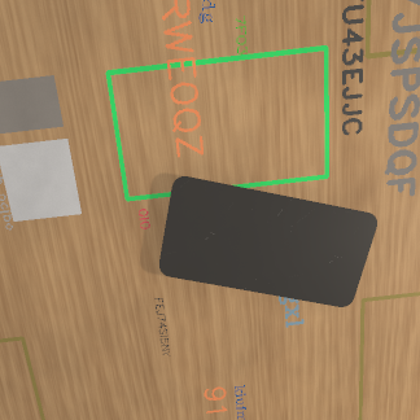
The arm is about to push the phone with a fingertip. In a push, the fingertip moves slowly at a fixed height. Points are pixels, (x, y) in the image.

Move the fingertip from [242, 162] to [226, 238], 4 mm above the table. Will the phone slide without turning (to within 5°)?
No.
